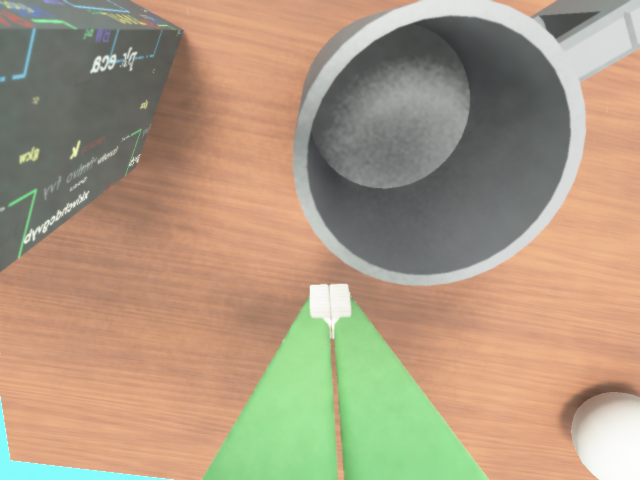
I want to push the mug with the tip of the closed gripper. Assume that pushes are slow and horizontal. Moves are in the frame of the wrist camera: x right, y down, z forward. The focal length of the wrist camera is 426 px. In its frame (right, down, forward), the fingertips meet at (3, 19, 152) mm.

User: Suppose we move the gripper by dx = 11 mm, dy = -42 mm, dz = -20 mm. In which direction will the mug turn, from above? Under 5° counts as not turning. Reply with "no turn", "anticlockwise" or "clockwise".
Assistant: clockwise
